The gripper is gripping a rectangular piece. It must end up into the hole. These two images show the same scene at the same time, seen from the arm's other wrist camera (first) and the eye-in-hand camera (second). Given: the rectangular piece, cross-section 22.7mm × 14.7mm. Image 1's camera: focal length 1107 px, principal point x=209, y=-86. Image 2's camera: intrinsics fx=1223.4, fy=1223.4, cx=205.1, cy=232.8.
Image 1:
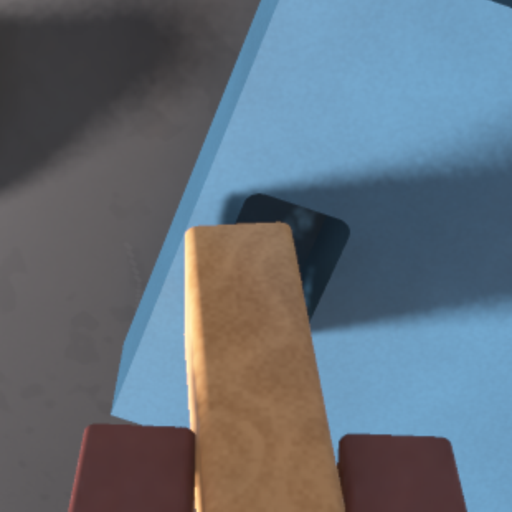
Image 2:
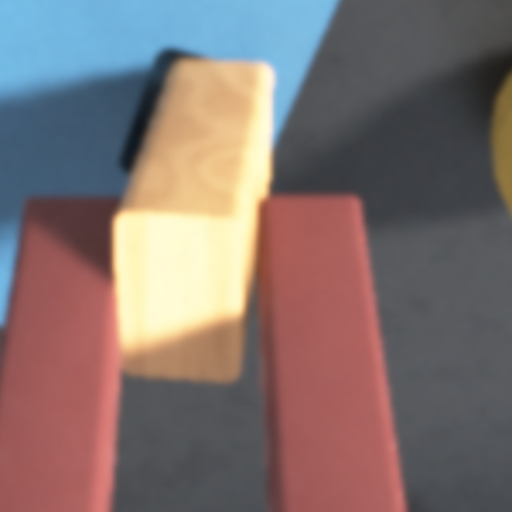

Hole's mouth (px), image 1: x=272, y=273
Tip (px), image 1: x=236, y=284
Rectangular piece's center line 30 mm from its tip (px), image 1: x=260, y=478
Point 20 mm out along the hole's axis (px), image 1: x=273, y=372
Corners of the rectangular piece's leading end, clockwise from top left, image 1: x=185, y=226, x=291, y=221, x=284, y=339, x=184, y=344
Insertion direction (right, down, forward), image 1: [0.05, -0.32, 0.95]
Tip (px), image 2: x=220, y=131
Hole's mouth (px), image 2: x=186, y=122
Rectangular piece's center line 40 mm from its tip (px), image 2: x=187, y=269
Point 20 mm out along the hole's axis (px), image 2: x=186, y=202
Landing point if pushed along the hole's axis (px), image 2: x=219, y=121
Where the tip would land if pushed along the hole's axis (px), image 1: x=237, y=272
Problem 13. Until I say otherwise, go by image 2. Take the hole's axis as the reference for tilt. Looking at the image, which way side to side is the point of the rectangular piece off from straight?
Right
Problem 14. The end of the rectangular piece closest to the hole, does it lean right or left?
It leans right.
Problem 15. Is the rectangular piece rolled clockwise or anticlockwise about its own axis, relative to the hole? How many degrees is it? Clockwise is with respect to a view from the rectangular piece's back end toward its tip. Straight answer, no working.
Anticlockwise, 18.6°
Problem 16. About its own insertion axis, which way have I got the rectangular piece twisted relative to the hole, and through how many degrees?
Counterclockwise, through 18.6 degrees.
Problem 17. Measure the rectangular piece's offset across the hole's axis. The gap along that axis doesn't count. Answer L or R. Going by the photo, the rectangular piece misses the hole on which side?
R
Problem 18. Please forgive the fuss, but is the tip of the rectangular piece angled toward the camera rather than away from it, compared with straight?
No
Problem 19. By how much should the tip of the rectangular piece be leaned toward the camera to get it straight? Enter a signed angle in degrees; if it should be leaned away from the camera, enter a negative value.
9.1°
